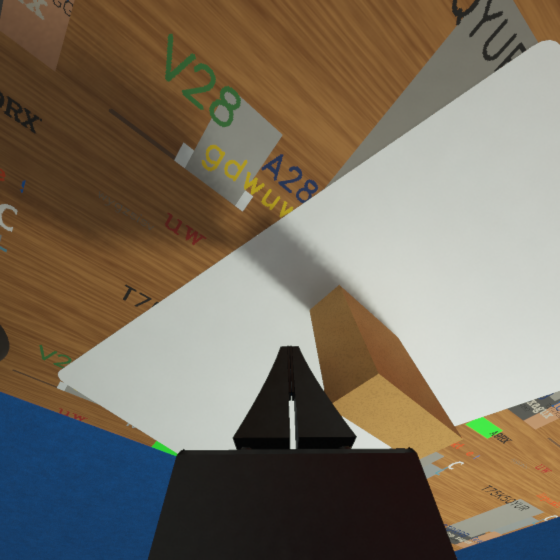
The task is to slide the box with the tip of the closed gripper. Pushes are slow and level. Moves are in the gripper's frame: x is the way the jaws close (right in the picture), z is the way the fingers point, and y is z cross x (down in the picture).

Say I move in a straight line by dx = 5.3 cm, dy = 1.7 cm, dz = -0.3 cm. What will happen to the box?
It slides, and turns clockwise by about 10° (seen from above).

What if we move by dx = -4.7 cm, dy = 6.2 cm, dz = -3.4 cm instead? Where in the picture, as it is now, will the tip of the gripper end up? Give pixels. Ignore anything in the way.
(214, 457)

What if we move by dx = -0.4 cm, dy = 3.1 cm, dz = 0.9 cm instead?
(282, 366)

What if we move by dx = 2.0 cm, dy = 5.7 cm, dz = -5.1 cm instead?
(327, 488)
